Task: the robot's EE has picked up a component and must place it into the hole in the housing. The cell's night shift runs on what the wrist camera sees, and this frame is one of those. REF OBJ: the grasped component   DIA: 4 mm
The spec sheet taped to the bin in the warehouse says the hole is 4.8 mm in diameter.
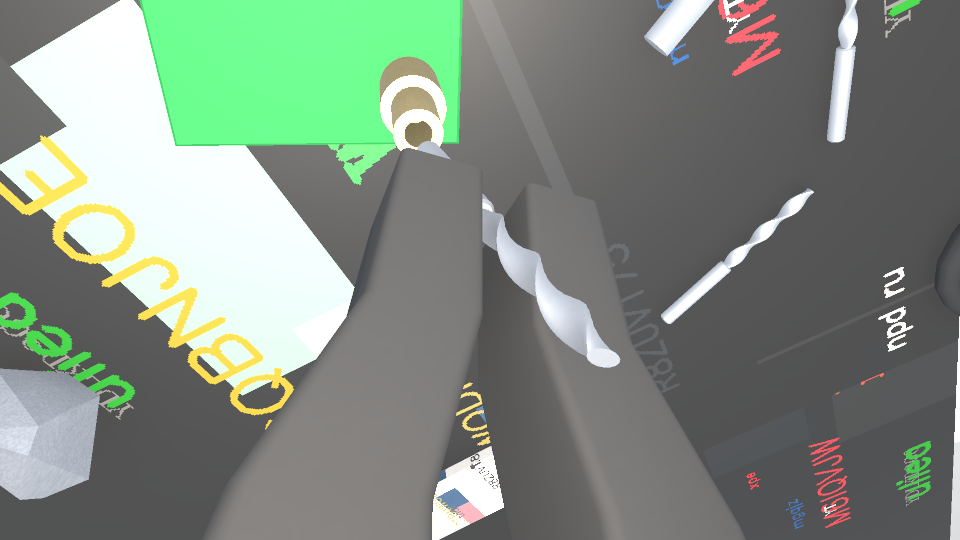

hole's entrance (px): (418, 134)
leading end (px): (427, 152)
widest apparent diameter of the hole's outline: 28 px
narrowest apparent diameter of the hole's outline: 27 px
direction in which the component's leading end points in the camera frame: [-0.35, -0.49, 0.80]
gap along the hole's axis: 7.9 mm
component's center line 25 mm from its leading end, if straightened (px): (443, 225)
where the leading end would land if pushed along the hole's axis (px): (423, 135)
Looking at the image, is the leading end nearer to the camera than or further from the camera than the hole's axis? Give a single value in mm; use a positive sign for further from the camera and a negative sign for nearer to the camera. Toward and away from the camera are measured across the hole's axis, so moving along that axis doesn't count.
0.5
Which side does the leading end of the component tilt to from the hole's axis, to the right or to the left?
left
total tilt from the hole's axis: 12 deg
